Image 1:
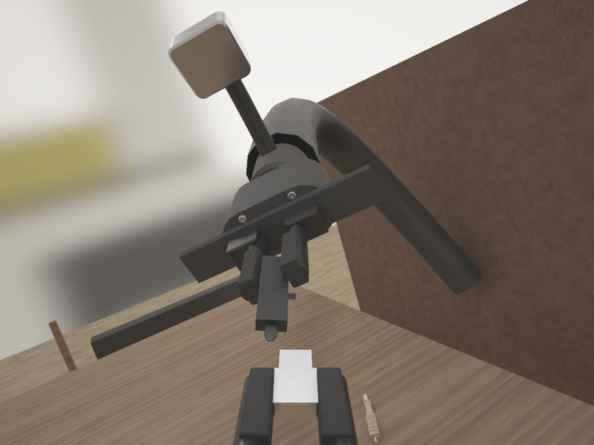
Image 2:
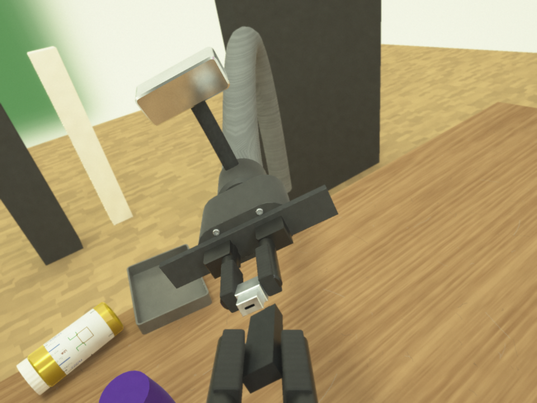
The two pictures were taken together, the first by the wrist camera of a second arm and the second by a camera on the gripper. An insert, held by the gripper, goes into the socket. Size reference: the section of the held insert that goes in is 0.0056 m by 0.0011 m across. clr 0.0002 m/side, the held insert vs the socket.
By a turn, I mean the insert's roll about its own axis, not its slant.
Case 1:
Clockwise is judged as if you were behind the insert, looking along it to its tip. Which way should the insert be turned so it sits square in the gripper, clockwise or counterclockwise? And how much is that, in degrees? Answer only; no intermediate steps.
clockwise, 32°
